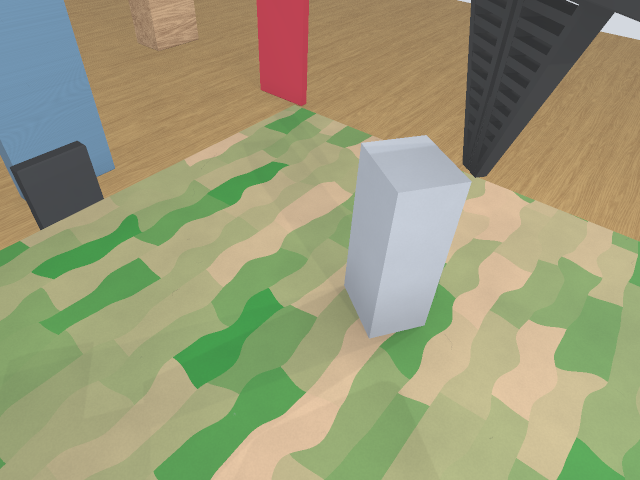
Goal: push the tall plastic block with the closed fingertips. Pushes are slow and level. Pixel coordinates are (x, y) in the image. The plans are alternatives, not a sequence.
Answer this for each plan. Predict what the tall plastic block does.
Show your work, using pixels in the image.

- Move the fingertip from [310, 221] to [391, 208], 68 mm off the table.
Center of mass: [396, 243]
The push is 68 mm up, and the edge of the base is 16 mm past the center of mass.
Tipping takes table friction over about 0.2, and most tables have more.
Answer: It starts to tip over.

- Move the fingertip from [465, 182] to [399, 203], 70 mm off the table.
Center of mass: [396, 243]
The push is 70 mm up, and the edge of the base is 16 mm past the center of mass.
Tipping takes table friction over about 0.2, and most tables have more.
Answer: It starts to tip over.
